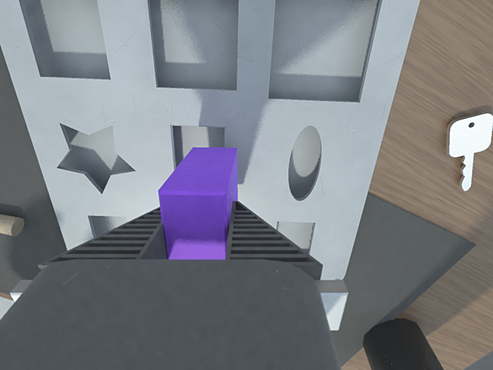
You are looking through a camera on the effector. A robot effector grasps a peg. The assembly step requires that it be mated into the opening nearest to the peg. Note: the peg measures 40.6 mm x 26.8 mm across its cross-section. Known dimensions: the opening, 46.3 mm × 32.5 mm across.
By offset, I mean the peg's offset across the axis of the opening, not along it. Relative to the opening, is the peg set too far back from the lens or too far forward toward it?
Too far back from the lens, 2.9 mm.
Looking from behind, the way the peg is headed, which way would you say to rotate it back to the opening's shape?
Clockwise.
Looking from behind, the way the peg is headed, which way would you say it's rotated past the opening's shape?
Counterclockwise.
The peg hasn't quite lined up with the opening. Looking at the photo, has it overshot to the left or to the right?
It has overshot to the right.
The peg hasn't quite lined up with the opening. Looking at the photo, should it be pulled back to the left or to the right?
It should be pulled back to the left.
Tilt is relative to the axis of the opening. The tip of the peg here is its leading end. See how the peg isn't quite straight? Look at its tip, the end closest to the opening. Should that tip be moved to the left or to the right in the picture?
Left
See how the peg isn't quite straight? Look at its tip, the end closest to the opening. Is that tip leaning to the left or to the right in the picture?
Right
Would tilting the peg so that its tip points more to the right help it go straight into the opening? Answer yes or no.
no
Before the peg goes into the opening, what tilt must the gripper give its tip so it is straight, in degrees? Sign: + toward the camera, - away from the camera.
+5°
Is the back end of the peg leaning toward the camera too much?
Yes
